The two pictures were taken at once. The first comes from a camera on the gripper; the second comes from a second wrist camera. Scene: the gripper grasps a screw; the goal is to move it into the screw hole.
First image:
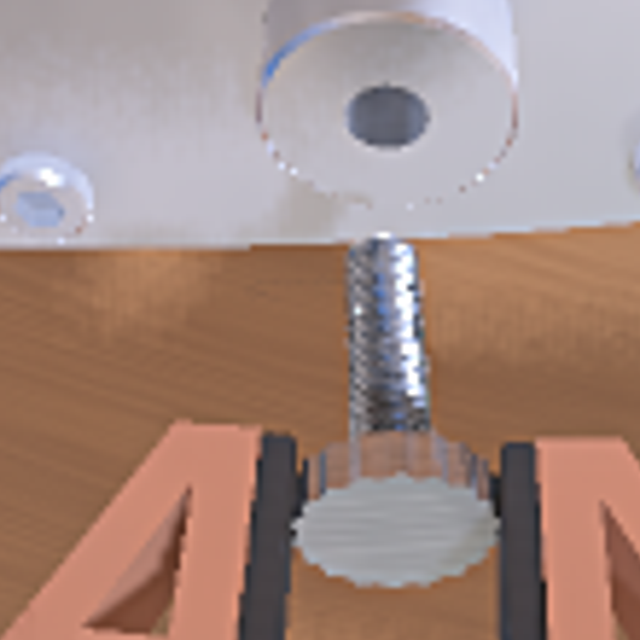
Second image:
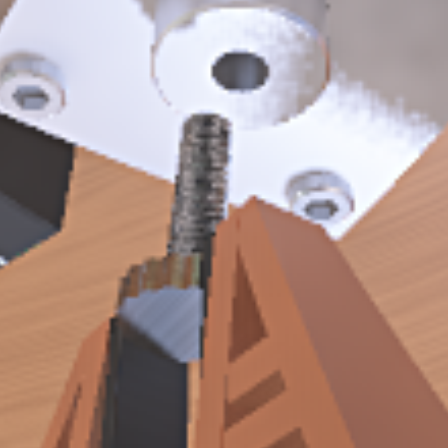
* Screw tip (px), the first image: (382, 258)
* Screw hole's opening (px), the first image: (387, 117)
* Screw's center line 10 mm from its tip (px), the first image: (389, 397)
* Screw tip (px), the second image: (207, 127)
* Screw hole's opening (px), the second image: (240, 72)
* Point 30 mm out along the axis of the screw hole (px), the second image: (234, 372)
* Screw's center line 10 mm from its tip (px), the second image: (198, 228)
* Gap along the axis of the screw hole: 8.5 mm
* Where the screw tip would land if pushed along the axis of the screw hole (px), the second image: (211, 55)
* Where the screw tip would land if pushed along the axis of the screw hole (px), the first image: (384, 155)
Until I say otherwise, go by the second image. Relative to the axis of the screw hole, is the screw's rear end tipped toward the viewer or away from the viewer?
Away
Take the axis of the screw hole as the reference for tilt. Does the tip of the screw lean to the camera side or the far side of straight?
It leans to the camera side, by 2°.
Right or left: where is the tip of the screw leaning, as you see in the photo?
right
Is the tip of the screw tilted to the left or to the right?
The tip is tilted to the right.
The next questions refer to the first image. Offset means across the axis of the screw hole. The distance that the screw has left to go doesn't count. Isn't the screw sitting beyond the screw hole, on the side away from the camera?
Yes
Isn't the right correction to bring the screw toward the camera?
Yes
